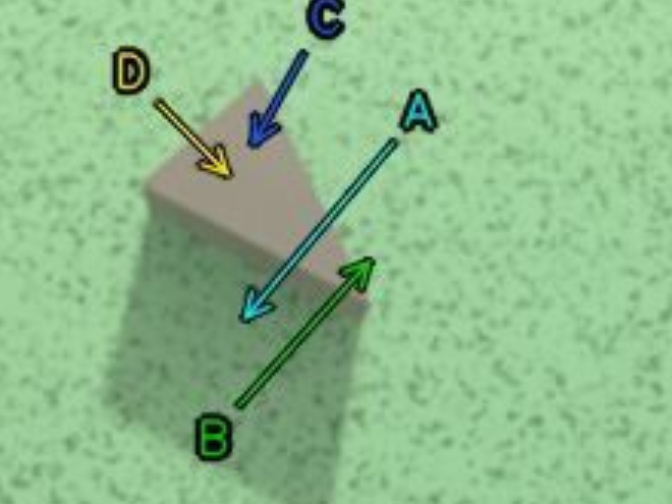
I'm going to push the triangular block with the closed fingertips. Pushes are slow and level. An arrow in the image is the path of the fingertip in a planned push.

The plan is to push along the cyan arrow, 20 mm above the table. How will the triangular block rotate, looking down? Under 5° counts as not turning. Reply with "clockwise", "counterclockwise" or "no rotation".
clockwise
